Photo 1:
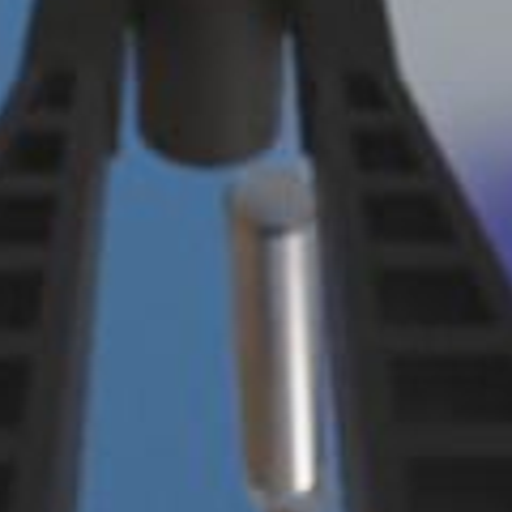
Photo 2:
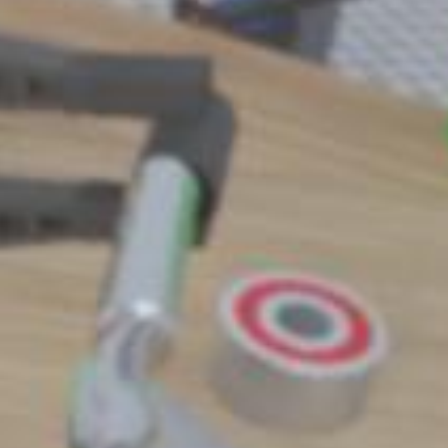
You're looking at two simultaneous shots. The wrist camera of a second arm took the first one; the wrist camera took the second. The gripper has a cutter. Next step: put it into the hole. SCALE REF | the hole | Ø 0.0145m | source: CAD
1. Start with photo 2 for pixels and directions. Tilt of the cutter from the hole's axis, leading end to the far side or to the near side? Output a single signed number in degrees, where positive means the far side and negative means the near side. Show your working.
Leading end at (163, 189)
50 mm back along its center line: (134, 330)
If it were straight, that would be at (112, 347)
The difference has a component of 21.7 px to the near side
At about 5.93 px/mm, that's 21.7 / 5.93 = 3.7 mm
Its rear end leans asin(3.7 / 50) = 4° that way, so its leading end points to the far side
Answer: 4

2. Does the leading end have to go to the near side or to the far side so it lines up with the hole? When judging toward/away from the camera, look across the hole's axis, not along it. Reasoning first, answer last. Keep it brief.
Photo 2: leading end at (163, 189), hole at (173, 198)
Photo 1: leading end at (271, 193), hole at (209, 118)
Let g be the gap along the axis, d the offset away from photo 2's camera, and s the offset to the right in photo 2
s ≈ -2.2 mm
In photo 2 it looks -0.9 mm out along the axis: 0.47 g + 0.89 d + 0.01 s = -0.9
In photo 1 it looks 8.8 mm out along the axis: 0.76 g + 0.19 d - 0.62 s = 8.8
Solving: g = 11.6 mm, d = -7.1 mm
Answer: Far side

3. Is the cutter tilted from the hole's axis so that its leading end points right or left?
Left
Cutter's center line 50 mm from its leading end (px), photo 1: (282, 443)
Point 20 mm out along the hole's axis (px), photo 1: (208, 245)
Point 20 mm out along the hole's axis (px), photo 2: (156, 251)
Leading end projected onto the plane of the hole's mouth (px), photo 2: (172, 159)
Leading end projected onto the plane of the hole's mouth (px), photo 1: (274, 118)
